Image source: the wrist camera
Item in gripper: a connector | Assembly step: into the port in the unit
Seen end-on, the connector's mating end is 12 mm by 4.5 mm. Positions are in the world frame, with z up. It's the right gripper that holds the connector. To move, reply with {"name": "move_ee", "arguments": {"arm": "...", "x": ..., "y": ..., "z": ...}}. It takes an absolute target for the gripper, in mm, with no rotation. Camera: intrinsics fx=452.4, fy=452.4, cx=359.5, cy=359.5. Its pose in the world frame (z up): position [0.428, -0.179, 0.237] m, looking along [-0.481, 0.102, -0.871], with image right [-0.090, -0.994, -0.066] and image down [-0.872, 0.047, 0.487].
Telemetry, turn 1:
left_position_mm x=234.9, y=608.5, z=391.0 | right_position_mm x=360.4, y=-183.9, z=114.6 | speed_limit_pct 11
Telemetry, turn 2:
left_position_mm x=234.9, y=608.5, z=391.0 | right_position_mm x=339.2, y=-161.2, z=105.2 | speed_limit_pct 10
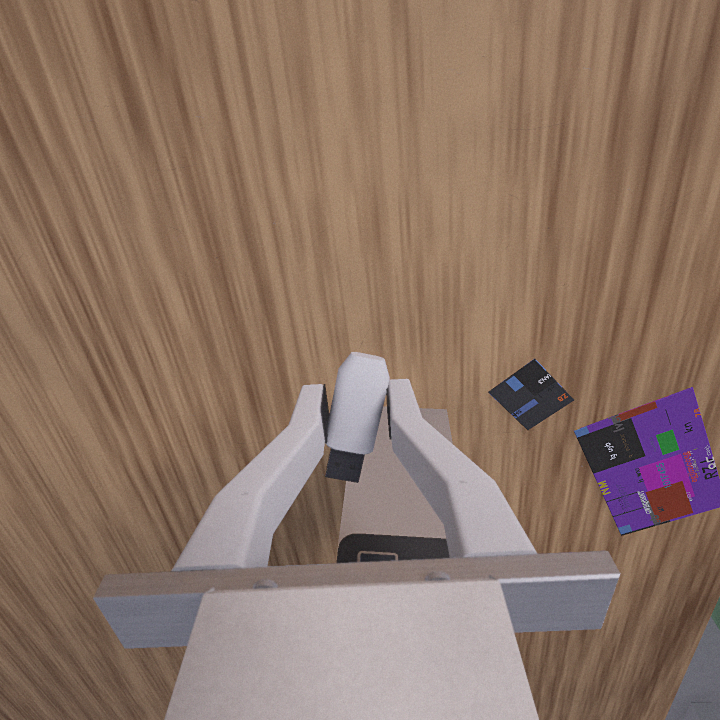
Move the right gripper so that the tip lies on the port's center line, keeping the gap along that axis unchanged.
{"name": "move_ee", "arguments": {"arm": "right", "x": 337.8, "y": -175.0, "z": 118.0}}
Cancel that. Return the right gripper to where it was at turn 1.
{"name": "move_ee", "arguments": {"arm": "right", "x": 360.4, "y": -183.9, "z": 114.6}}
